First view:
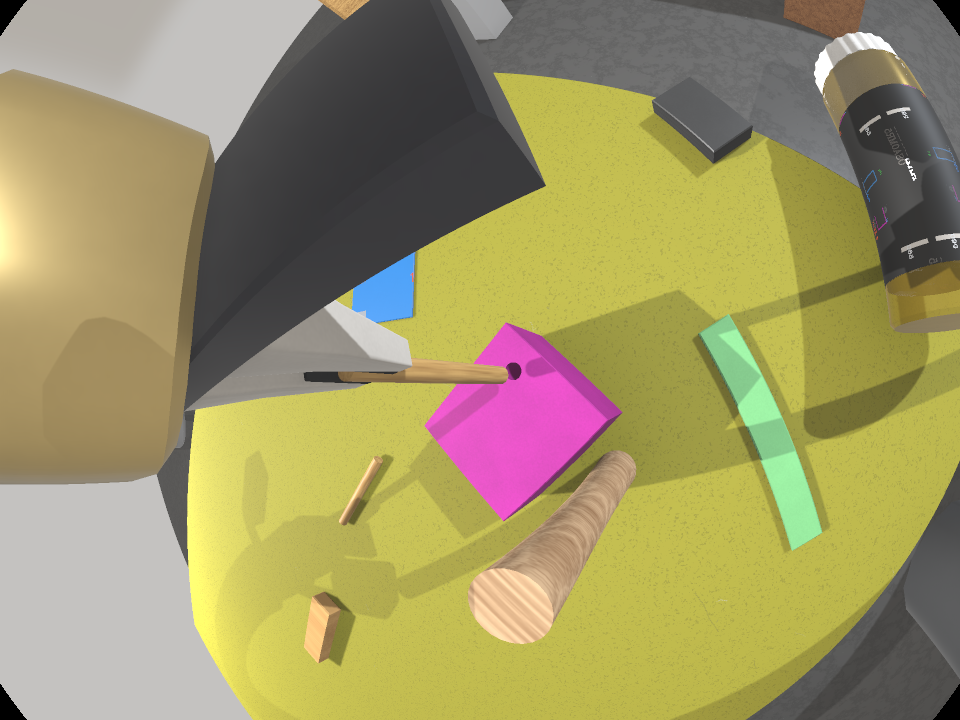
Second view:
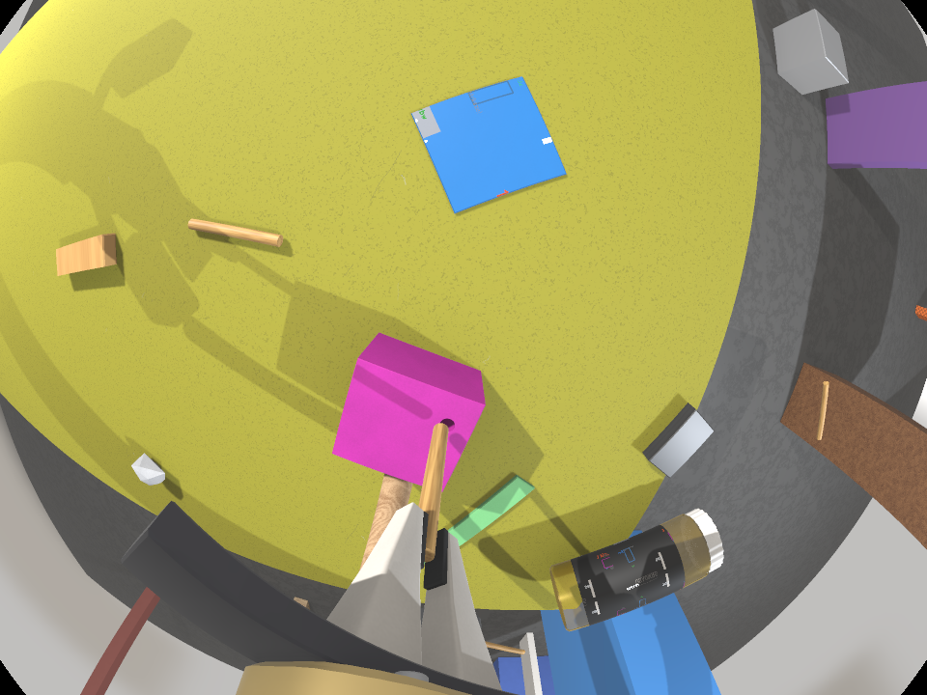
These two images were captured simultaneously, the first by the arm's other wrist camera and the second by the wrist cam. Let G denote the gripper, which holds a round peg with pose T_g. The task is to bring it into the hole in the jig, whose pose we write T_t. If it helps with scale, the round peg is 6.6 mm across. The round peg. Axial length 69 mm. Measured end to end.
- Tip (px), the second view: [440, 429]
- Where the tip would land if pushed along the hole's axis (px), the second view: [441, 422]
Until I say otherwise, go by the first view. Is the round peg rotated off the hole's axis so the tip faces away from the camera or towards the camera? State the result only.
Towards
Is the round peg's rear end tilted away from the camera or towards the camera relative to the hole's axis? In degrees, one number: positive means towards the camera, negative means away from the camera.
-2
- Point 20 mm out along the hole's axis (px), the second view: [445, 450]
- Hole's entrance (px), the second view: [447, 425]
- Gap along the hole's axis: 6.4 mm
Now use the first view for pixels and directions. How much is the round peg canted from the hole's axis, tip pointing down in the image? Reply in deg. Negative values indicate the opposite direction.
-1
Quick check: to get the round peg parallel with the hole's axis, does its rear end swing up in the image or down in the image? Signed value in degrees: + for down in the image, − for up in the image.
-1
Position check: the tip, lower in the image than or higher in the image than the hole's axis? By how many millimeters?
1.9 mm lower
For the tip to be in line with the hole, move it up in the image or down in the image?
Up
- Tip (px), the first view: [500, 375]
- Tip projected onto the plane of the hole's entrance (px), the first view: [507, 375]
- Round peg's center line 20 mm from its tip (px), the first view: [470, 373]
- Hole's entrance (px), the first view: [513, 371]
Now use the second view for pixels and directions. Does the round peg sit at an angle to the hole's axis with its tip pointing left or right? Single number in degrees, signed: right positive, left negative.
1
